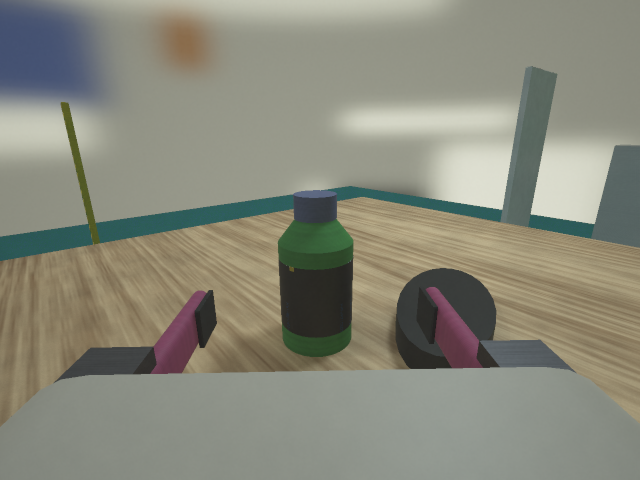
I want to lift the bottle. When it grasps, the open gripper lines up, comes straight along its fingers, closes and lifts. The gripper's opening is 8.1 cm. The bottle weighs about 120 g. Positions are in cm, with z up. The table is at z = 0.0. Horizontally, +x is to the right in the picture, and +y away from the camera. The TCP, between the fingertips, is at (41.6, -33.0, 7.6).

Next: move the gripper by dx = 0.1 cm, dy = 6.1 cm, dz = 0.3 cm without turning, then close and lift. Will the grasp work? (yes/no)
no

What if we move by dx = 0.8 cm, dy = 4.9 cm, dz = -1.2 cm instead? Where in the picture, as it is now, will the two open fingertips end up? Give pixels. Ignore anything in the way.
(259, 282) and (405, 279)

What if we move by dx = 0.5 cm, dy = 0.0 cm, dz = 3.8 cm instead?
(218, 214) and (440, 211)

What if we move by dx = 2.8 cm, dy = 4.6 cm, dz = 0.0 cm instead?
(294, 263) and (445, 260)

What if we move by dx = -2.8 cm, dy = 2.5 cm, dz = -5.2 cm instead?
(187, 372) and (343, 369)

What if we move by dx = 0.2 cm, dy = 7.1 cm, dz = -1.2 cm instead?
(255, 265) and (386, 263)

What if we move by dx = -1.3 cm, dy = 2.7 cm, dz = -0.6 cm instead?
(207, 290) and (374, 287)
